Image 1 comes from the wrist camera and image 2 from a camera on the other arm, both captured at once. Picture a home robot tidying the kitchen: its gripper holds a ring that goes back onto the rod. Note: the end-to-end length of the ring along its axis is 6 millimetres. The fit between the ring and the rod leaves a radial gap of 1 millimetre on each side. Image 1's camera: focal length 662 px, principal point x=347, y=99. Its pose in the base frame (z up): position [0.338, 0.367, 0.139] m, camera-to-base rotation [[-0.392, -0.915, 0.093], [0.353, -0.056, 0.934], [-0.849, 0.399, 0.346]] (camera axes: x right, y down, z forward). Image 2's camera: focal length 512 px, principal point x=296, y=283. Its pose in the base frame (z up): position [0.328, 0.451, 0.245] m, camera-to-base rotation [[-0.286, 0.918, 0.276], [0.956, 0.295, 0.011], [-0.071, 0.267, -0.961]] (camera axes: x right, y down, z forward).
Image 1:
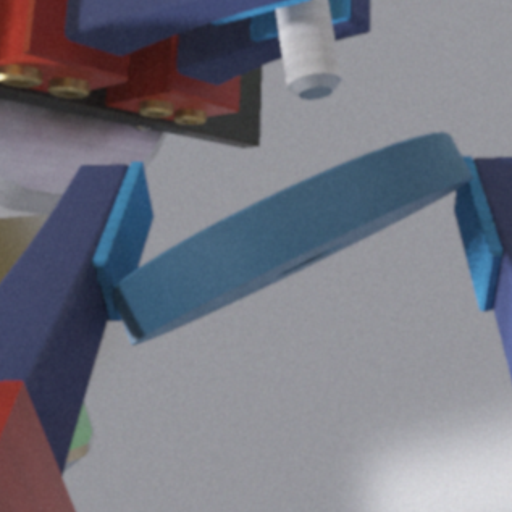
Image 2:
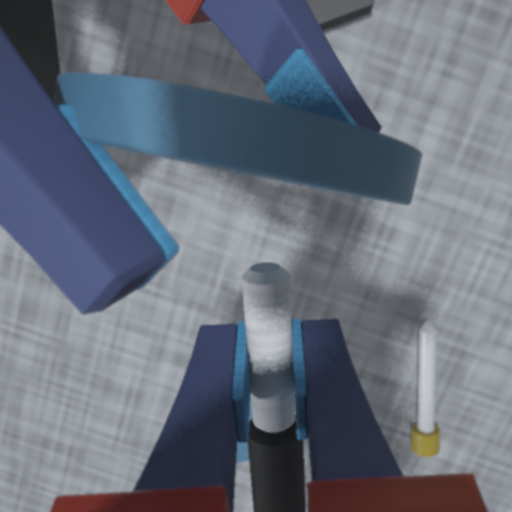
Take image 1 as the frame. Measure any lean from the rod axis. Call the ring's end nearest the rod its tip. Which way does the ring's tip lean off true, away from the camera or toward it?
Toward
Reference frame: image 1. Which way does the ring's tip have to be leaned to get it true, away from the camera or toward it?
Away
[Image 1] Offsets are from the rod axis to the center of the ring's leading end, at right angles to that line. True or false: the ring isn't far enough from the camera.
False
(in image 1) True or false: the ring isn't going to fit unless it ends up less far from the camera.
True
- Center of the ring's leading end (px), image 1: x=289, y=214
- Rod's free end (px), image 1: x=315, y=93
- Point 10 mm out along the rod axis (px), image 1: x=327, y=167
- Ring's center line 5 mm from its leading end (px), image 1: x=306, y=251
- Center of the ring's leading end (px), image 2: x=239, y=172
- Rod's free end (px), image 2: x=265, y=267
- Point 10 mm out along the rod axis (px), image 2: x=261, y=201
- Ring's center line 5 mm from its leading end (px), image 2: x=246, y=133
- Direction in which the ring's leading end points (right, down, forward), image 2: [-0.19, 0.97, 0.18]
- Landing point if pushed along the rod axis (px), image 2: x=248, y=280
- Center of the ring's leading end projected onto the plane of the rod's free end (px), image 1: x=275, y=101
